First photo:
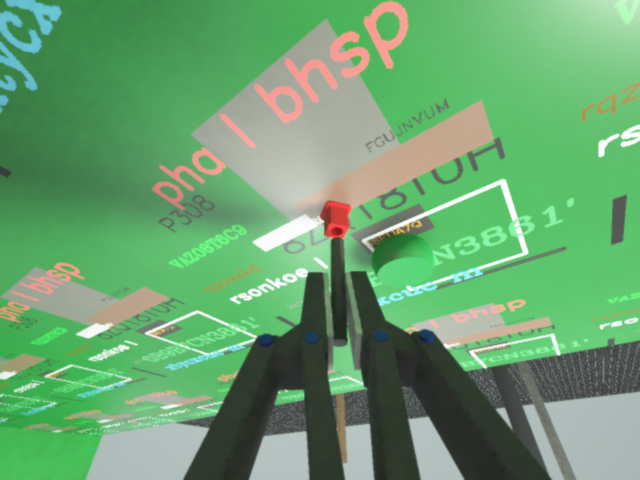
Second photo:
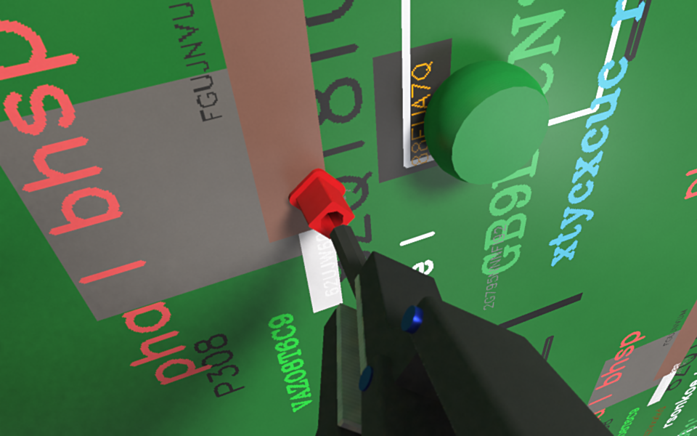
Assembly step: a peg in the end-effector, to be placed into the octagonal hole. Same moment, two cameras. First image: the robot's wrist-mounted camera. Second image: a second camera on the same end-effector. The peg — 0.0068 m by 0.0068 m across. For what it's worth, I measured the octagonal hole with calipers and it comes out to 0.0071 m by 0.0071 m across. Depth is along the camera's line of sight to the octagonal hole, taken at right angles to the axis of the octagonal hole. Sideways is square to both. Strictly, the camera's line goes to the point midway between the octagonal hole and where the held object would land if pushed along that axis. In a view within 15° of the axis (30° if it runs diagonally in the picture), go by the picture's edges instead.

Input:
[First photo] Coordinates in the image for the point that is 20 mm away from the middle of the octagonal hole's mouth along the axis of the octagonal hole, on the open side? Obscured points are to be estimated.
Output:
x=338, y=262
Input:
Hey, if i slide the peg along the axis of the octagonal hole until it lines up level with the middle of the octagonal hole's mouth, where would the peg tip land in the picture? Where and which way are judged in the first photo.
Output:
x=336, y=232
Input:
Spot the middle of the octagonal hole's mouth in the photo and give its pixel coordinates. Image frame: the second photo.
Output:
x=332, y=221
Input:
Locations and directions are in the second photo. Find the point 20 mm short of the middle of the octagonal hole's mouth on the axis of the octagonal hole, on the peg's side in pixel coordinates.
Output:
x=356, y=265
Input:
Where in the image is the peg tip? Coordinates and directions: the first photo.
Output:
x=337, y=241
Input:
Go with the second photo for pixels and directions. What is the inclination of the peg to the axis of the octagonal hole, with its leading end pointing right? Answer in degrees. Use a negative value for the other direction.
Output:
4
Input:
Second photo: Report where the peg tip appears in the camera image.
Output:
x=341, y=233
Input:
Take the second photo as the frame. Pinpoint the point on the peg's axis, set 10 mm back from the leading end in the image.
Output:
x=351, y=256
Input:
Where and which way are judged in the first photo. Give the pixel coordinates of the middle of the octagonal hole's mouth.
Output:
x=336, y=231
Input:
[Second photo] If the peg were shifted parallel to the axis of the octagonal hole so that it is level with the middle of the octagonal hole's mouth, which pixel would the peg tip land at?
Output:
x=334, y=221
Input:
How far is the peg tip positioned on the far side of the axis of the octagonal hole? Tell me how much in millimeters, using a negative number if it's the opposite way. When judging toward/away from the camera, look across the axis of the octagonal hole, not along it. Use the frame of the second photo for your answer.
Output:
0.4
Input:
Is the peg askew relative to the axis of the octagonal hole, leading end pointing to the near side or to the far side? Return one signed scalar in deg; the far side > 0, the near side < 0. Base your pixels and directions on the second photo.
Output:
2
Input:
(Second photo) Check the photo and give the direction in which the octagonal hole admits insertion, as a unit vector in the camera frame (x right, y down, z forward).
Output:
[-0.35, -0.60, 0.71]
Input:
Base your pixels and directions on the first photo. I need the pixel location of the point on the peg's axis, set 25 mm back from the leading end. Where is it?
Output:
x=337, y=280
